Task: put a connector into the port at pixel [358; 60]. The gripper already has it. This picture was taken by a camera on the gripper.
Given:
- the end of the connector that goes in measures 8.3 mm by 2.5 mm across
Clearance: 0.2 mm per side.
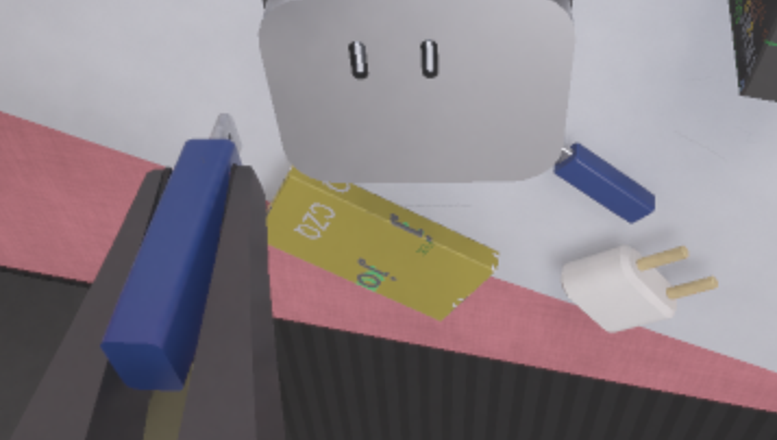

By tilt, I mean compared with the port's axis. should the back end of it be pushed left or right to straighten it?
right

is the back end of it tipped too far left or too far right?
left

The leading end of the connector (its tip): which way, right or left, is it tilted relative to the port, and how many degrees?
Right, 3.6°

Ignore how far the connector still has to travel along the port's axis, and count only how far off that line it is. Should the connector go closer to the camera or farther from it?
Closer

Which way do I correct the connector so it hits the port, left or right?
right

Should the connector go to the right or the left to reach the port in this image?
The right

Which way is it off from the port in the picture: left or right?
Left
